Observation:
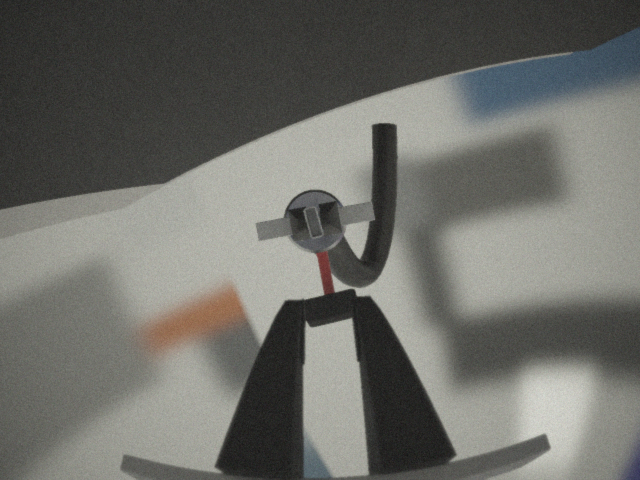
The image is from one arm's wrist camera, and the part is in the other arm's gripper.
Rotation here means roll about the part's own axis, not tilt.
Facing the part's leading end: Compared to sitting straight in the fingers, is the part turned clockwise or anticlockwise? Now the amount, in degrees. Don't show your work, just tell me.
anticlockwise, 5°

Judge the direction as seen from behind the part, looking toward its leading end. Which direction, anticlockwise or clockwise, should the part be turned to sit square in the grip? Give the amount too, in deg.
anticlockwise, 5°
